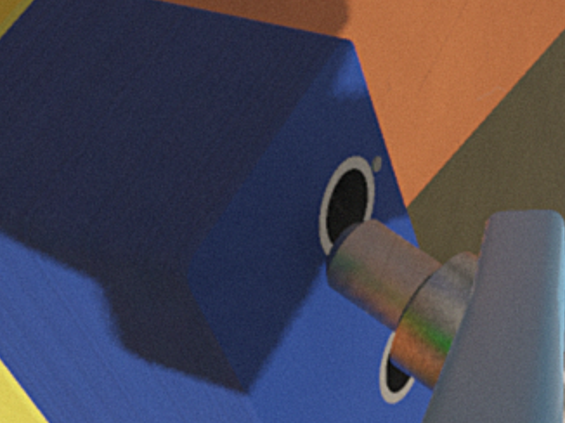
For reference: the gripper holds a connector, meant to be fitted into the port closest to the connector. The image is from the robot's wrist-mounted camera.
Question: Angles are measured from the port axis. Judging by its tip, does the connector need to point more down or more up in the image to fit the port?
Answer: down

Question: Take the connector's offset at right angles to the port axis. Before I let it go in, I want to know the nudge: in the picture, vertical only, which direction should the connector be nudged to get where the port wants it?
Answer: Up

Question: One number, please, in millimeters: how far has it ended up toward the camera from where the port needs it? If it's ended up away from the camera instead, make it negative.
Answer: +7.1 mm

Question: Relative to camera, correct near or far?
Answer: Far

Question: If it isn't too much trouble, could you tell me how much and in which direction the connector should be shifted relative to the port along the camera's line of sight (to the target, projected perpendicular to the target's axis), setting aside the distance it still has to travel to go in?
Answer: 7.1 mm away from the camera

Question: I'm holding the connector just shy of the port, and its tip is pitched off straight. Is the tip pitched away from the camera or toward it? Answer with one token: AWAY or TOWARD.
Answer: TOWARD

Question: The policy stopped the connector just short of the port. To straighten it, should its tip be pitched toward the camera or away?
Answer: Its tip should be pitched away from the camera.

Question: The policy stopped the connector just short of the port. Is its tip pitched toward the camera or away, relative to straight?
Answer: Its tip is pitched toward the camera.
